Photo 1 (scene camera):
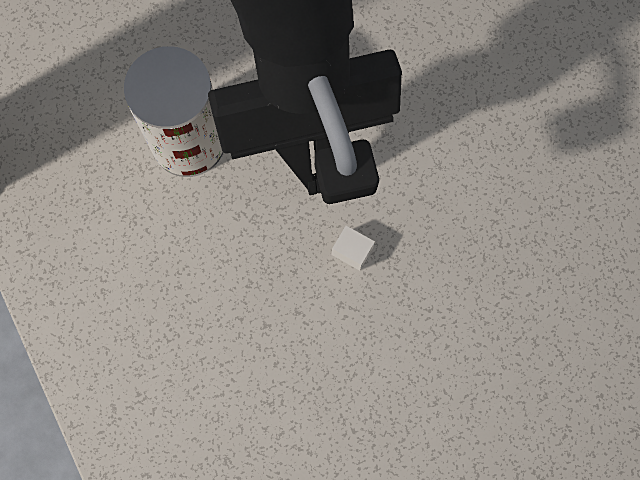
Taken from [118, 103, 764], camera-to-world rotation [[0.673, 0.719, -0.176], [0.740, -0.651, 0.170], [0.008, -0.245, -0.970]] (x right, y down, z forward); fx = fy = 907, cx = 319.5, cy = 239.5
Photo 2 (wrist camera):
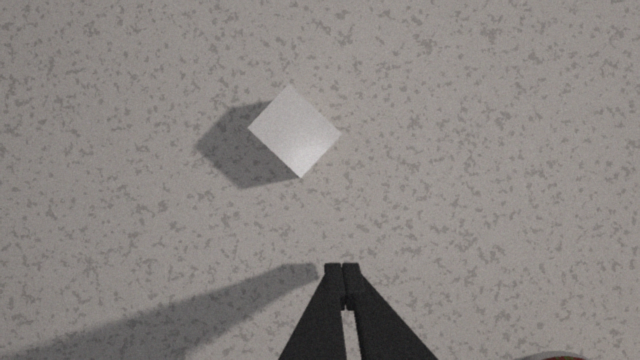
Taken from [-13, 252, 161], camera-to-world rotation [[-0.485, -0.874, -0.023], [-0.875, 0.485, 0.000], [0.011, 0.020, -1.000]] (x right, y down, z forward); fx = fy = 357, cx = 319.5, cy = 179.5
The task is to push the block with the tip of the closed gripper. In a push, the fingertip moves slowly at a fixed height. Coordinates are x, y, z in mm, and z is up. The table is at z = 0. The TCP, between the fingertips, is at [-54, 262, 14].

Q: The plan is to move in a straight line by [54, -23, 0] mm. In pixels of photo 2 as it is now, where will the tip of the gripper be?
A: [325, 130]

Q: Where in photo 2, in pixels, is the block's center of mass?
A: [296, 134]

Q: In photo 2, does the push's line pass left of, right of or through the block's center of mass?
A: Right of it

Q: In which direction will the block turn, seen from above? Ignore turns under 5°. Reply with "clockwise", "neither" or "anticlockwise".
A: anticlockwise

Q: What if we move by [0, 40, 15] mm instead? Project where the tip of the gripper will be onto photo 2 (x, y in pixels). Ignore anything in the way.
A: [251, 333]

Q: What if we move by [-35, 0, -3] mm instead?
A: [381, 341]
